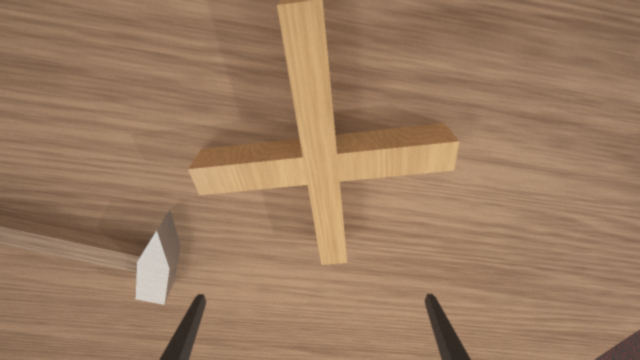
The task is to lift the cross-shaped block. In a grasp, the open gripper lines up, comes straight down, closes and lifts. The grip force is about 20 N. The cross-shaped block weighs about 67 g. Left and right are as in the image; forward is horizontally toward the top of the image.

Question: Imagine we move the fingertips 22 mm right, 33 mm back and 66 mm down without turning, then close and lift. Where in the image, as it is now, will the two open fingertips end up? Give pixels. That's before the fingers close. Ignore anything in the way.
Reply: [289, 229] and [417, 229]

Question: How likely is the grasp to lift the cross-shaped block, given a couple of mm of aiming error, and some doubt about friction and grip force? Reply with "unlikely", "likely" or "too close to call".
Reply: unlikely

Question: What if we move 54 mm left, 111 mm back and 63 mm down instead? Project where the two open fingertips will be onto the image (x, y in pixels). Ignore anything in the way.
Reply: [190, 309] and [295, 309]

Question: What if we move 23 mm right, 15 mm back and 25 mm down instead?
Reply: [281, 266] and [453, 266]

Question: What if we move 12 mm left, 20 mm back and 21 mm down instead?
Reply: [201, 280] and [374, 280]
